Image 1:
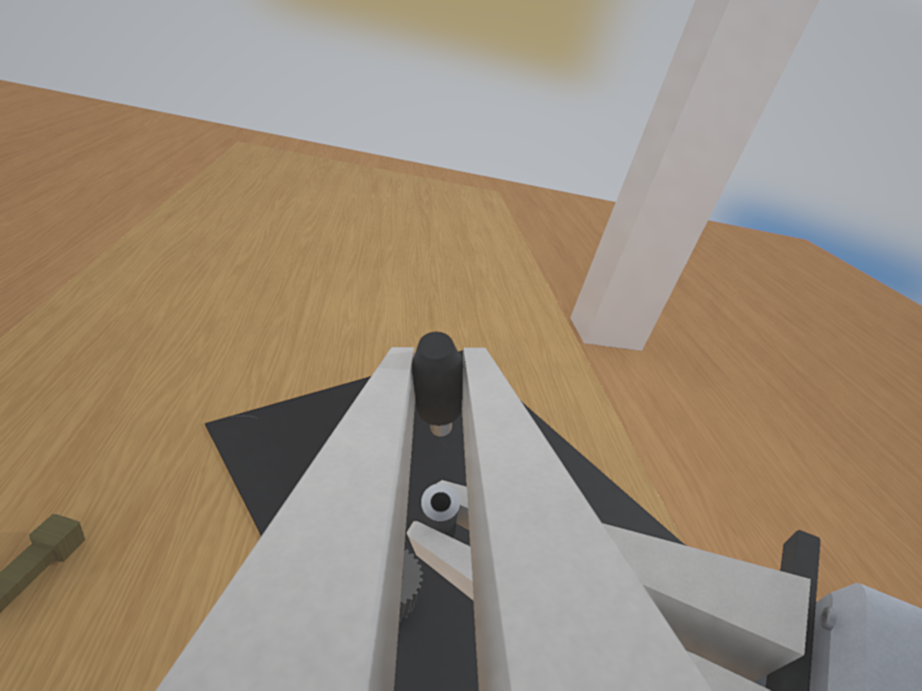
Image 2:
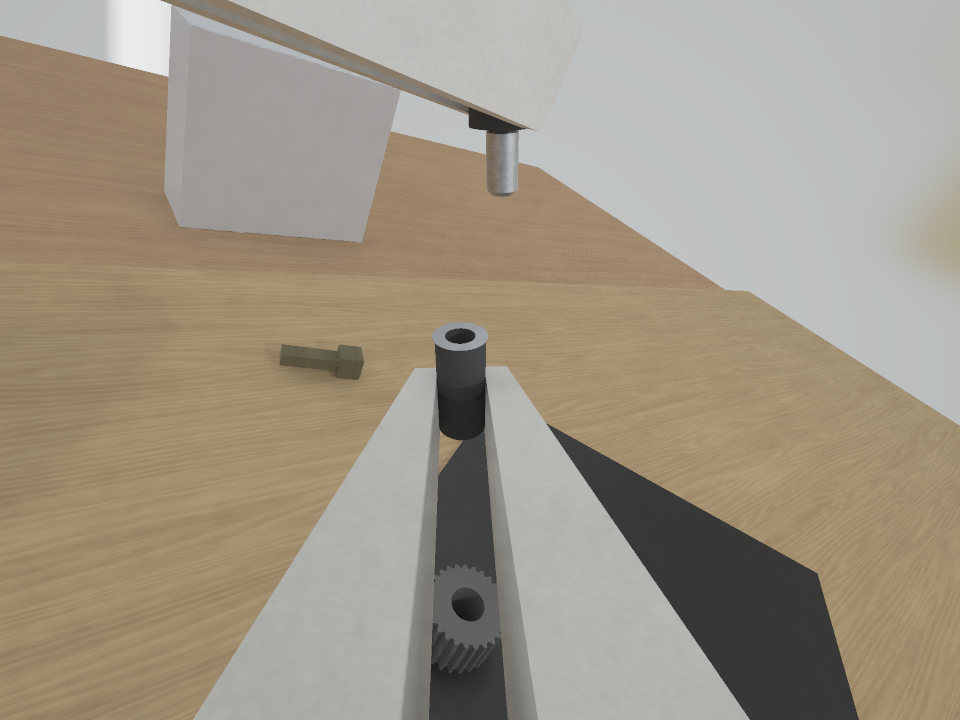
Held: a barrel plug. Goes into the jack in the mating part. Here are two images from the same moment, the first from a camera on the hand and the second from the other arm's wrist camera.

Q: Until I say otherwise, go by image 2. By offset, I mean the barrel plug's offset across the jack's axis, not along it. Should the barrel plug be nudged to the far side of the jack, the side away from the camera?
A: No
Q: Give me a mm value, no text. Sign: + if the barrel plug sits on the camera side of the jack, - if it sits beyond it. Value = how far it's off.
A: -5.1
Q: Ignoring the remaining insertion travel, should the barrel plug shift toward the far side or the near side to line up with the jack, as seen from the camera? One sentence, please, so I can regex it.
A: It should shift toward the near side.
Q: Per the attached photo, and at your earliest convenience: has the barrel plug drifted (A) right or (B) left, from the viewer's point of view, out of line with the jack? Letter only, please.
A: A
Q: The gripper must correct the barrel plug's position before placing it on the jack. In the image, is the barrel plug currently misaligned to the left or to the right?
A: To the right
